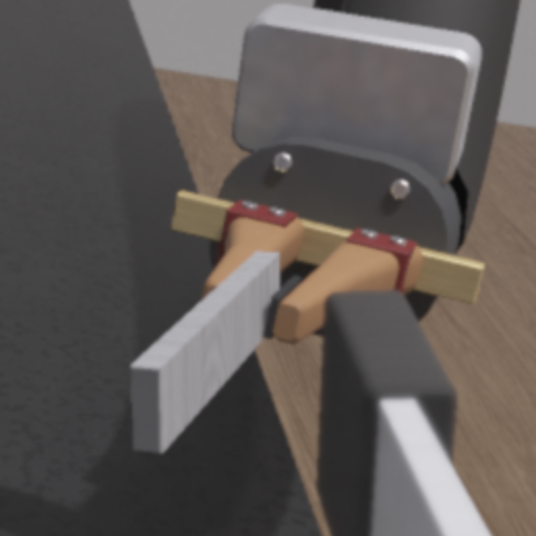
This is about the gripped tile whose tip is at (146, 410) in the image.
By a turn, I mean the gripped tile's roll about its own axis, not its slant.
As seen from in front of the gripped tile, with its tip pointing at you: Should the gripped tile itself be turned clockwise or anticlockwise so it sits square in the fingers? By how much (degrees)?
11 deg clockwise

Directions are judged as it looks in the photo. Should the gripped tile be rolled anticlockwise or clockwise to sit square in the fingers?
clockwise

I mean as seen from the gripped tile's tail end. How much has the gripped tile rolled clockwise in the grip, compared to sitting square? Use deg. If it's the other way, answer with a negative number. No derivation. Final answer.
11

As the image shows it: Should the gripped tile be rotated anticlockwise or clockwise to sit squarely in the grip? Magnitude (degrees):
11 deg clockwise
